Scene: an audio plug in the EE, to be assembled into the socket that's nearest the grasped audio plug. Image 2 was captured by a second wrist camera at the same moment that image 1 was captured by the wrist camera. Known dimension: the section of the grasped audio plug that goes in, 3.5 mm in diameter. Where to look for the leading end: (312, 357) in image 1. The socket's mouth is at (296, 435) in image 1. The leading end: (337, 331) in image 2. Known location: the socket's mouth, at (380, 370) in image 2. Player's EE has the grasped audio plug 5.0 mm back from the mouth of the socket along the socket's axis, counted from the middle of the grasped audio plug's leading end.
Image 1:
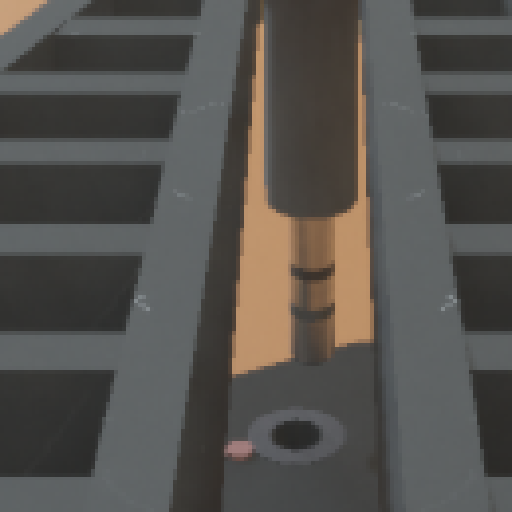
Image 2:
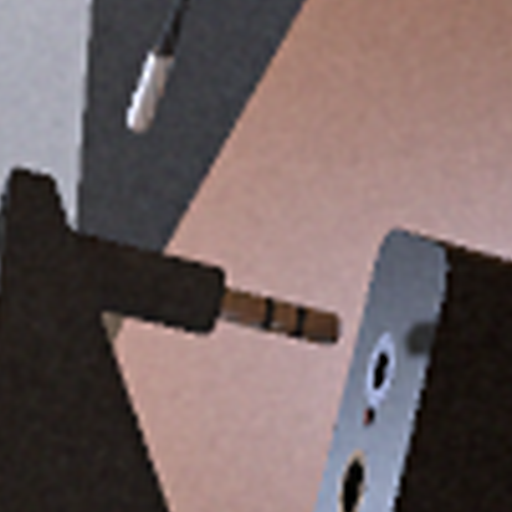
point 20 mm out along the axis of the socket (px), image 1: (295, 196)
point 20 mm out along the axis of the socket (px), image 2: (201, 321)

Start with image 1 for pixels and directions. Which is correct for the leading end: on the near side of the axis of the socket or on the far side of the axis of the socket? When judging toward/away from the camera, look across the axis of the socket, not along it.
far side

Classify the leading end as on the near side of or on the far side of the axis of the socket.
far side

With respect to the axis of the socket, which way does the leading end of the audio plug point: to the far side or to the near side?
far side

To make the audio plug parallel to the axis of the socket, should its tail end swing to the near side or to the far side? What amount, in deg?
far side, 2.8 deg
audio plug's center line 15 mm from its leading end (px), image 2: (204, 299)

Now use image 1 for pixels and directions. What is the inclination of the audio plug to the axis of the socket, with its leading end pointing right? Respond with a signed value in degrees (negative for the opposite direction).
0.1
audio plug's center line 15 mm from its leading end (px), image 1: (311, 184)
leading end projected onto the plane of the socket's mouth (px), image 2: (381, 343)
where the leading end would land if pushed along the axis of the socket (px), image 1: (312, 415)

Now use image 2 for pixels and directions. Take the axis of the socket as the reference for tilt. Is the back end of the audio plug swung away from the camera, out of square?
No

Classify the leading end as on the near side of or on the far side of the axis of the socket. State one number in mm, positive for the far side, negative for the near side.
2

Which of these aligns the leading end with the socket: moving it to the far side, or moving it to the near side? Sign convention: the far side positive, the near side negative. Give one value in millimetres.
-2
